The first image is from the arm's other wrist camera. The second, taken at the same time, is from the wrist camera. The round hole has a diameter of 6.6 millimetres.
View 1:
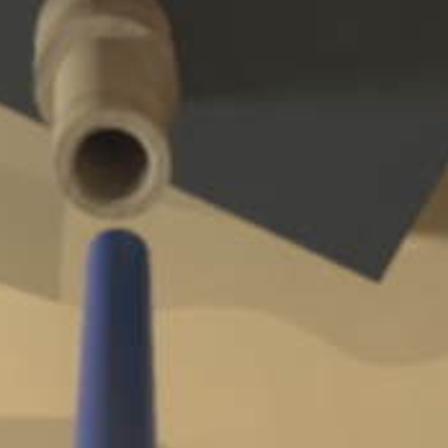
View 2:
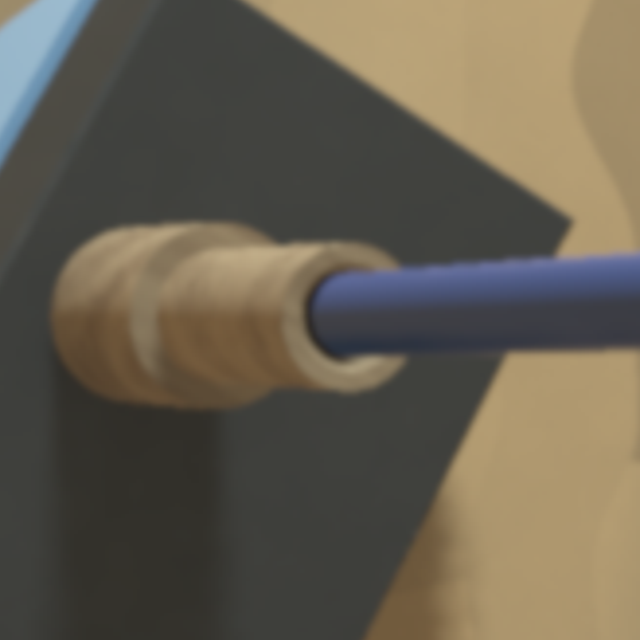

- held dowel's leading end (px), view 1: x=118, y=258
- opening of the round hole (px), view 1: x=112, y=165
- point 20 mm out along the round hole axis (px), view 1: x=118, y=249
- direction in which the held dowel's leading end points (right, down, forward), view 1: [-0.13, -0.51, 0.85]
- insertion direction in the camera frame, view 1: [-0.16, -0.55, 0.82]
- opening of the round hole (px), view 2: x=351, y=317
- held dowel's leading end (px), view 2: x=350, y=315
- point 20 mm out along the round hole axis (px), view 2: x=486, y=318
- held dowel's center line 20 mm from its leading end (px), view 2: x=512, y=307
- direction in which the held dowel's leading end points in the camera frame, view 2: [-0.62, 0.04, 0.78]
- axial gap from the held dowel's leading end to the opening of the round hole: 1.01 cm
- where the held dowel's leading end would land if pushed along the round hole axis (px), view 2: x=287, y=315
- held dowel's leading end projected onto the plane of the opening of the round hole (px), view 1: x=115, y=216

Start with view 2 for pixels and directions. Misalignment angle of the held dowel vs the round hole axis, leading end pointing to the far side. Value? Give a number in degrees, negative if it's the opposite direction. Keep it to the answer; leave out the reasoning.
-3

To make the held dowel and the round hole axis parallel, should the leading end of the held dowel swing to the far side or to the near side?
far side

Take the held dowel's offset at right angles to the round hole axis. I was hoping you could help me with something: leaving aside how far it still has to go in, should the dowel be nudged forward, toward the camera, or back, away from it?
back
